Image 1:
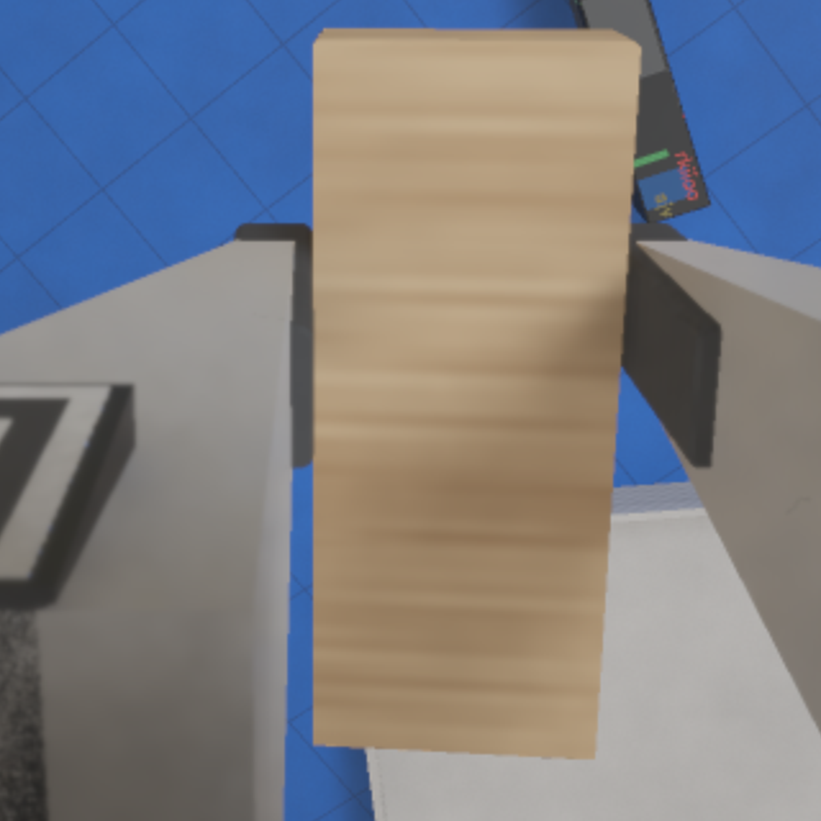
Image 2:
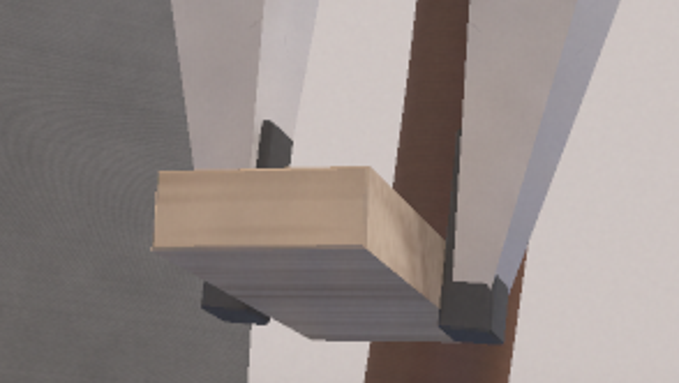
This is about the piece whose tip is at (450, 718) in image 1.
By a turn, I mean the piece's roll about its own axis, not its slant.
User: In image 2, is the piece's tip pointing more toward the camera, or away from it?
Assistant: Toward
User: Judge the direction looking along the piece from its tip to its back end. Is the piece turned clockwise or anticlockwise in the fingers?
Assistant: Anticlockwise
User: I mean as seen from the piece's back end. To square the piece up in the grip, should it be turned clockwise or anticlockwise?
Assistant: Anticlockwise
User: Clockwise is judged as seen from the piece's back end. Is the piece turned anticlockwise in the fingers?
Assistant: No
